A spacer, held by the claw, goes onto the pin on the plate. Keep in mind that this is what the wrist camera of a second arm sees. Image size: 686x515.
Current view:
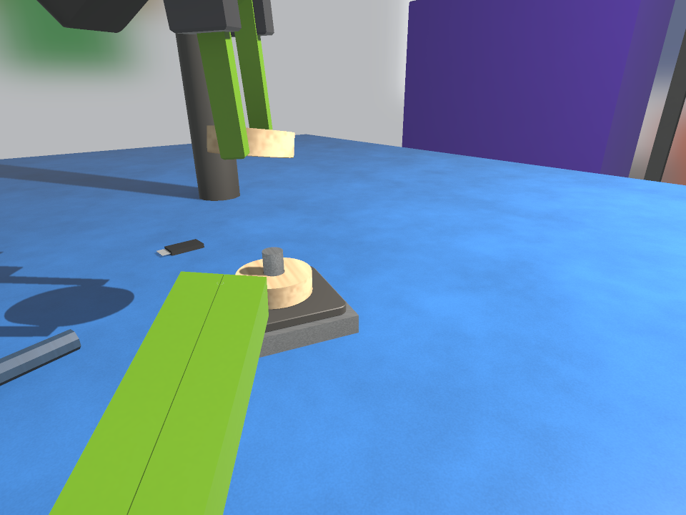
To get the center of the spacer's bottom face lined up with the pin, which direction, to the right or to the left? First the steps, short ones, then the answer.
Leading end at (251,154), pin at (272,250)
Gap along the axis ≈ 47.1 mm
Pushed straight on, it lands at (260,250)
Its miss has a component of 12.3 px to the left
Scale that way ≈ 2.02 px/mm
Offset = 12.3 / 2.02 = 6.1 mm
So: right
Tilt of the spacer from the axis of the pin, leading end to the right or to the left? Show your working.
Leading end at (251,154)
10 mm back along its center line: (251,132)
If it were straight, that would be at (249,132)
The difference has a component of 2.3 px to the right
At about 2.27 px/mm, that's 2.3 / 2.27 = 1.0 mm
Its back end leans asin(1.0 / 10) = 6° that way, so its leading end points to the left
So: left
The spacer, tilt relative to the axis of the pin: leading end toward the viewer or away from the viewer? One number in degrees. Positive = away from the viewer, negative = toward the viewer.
-6
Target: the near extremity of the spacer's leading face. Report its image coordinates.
(251,156)
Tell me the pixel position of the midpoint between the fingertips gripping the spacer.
(250,145)
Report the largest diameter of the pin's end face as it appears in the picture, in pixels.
21 px
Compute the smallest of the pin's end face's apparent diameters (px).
7 px
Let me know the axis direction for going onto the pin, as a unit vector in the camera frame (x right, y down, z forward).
[0.00, 0.92, 0.38]
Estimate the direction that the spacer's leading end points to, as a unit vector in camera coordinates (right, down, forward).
[-0.07, 0.96, 0.26]
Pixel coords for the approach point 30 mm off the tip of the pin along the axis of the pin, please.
(267,191)
